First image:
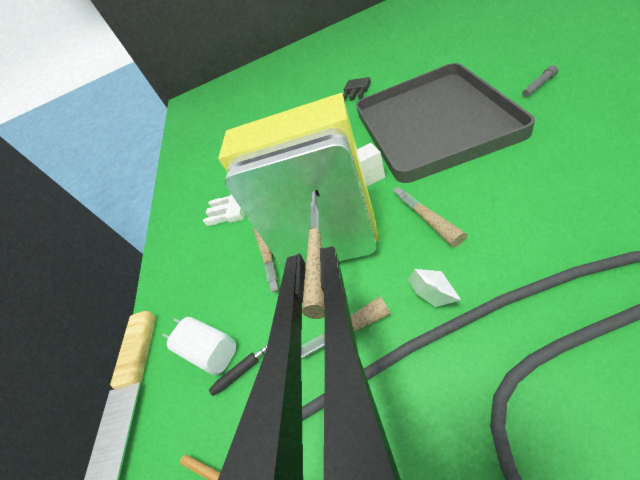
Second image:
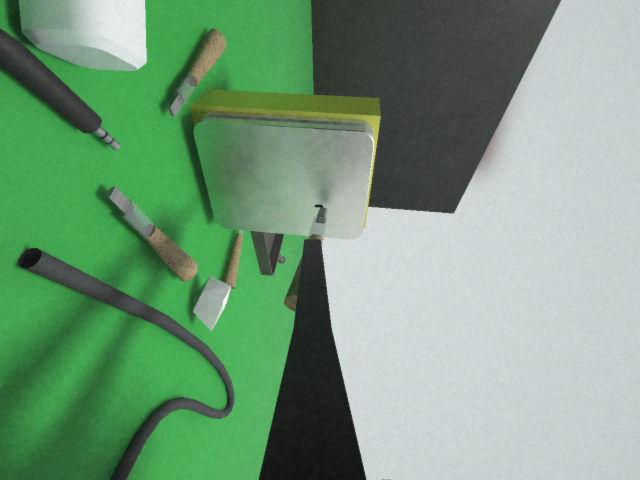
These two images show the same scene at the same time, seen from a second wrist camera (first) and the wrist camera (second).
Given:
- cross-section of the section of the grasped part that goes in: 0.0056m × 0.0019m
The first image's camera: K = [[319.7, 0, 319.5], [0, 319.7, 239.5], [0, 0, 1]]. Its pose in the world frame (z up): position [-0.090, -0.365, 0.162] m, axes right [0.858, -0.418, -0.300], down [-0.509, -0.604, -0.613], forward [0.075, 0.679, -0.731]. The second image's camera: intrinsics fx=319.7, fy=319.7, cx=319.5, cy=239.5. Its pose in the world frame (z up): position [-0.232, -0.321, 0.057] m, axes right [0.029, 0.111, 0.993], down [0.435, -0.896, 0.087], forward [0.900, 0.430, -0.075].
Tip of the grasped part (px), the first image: (314, 194)
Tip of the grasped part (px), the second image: (323, 208)
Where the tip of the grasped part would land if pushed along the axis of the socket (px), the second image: (324, 205)

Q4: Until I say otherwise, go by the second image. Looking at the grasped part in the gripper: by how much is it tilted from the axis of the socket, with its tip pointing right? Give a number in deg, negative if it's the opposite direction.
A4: +2
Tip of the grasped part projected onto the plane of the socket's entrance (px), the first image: (314, 189)

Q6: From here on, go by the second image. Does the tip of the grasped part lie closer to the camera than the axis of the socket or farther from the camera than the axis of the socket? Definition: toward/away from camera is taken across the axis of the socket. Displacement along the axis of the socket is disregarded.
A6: Closer

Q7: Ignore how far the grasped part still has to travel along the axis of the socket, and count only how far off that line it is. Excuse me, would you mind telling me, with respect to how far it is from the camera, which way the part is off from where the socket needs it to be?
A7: Too near the camera
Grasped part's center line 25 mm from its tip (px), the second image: (317, 233)
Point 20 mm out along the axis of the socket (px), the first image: (318, 217)

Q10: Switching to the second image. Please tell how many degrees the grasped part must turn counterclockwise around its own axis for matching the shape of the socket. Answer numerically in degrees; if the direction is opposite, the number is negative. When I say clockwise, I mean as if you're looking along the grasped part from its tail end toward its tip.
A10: +1
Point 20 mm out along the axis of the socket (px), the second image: (314, 225)
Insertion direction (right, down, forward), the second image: [0.11, -0.65, 0.76]
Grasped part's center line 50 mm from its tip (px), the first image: (314, 265)
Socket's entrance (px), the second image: (318, 206)
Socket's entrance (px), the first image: (317, 193)
